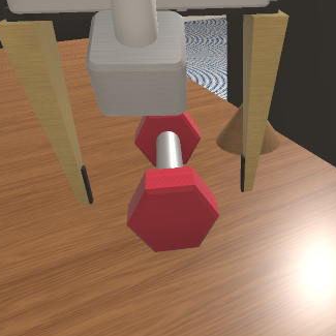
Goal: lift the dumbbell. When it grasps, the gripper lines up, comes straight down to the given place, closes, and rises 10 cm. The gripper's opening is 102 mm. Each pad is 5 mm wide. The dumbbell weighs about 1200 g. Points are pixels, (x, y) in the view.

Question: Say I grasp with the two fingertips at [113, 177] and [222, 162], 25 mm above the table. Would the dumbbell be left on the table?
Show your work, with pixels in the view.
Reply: Way in: clear.
The fingers overlap it by 17 mm from their tips.
Width at the pads: 24 mm
Once gripped, the pads press on it about 5° from head-on.
Weight: about 1200 g
Center of mass: [169, 166], 2 mm horizontally from the middle of where it's gripped
The pads can hold that.
Answer: No
